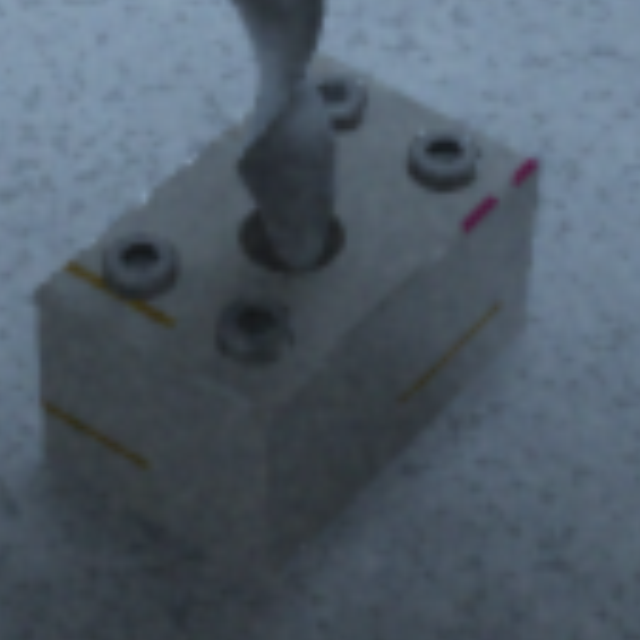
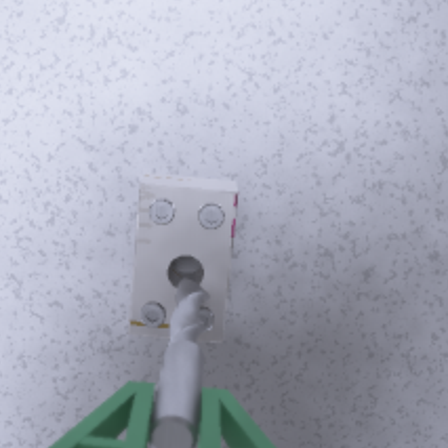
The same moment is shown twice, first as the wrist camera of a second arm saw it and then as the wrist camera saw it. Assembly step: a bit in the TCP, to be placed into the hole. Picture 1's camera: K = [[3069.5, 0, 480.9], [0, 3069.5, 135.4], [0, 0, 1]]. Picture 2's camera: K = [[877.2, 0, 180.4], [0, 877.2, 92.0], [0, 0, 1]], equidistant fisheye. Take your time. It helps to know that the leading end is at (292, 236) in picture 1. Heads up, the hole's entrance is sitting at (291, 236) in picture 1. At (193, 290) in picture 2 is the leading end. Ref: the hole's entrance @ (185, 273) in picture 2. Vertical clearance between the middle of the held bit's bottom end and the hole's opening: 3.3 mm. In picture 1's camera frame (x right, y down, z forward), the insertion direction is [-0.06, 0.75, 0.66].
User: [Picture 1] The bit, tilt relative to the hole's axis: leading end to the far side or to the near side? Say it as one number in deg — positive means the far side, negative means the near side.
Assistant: 3

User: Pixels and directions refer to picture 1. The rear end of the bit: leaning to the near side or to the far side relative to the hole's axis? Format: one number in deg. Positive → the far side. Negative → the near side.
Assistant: -3

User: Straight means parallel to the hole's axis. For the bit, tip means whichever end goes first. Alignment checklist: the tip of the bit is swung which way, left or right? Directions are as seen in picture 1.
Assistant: right

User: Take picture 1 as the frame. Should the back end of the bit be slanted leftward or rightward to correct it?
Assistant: It should be slanted rightward.

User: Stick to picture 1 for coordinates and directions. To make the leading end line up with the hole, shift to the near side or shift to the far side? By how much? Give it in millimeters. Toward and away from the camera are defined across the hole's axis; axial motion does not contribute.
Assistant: far side, 3 mm
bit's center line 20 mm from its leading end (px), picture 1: (277, 31)
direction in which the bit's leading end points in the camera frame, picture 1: [0.01, 0.71, 0.70]
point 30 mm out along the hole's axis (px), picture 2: (181, 311)
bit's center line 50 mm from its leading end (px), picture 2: (179, 391)
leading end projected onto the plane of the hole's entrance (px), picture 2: (194, 286)
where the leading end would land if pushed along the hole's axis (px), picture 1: (291, 269)

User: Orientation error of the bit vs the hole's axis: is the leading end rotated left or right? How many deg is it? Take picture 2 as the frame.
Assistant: right, 2°
